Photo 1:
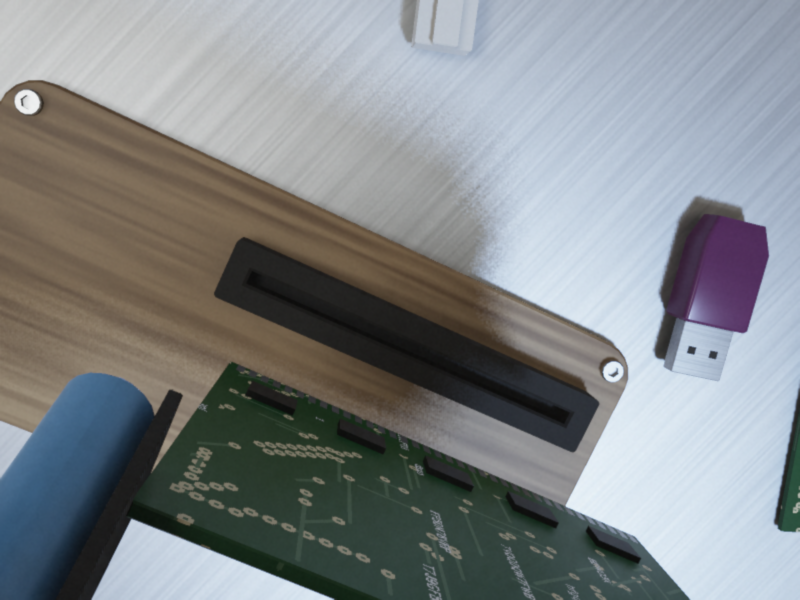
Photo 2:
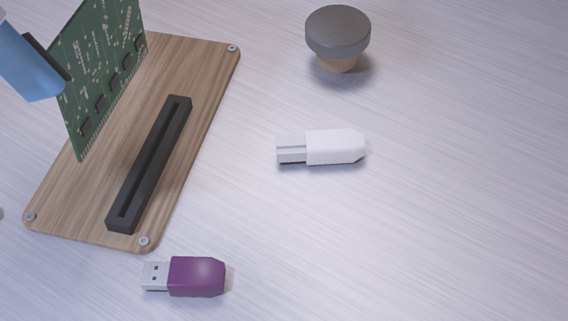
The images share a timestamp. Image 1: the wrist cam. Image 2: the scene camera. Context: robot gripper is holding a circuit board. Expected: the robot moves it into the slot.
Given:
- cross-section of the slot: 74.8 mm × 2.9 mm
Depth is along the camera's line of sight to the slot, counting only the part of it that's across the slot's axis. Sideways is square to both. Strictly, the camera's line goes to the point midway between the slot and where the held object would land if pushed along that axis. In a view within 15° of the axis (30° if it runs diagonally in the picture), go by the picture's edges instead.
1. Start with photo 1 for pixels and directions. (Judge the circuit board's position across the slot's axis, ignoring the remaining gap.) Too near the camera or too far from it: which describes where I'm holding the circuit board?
Too far from it.
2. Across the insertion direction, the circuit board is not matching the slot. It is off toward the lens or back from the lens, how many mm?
Back from the lens, 7.8 mm.
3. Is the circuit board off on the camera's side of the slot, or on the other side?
the other side
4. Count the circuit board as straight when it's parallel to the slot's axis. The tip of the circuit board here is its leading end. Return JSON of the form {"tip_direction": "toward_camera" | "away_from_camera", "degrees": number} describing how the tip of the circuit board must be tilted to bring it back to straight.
{"tip_direction": "toward_camera", "degrees": 2}
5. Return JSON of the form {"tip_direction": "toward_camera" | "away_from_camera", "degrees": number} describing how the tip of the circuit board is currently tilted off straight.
{"tip_direction": "away_from_camera", "degrees": 2}
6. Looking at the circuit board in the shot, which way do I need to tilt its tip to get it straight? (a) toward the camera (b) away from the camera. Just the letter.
a
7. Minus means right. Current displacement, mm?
4.3 mm
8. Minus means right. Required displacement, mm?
-4.3 mm
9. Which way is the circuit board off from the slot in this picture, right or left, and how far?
Left, 4.3 mm
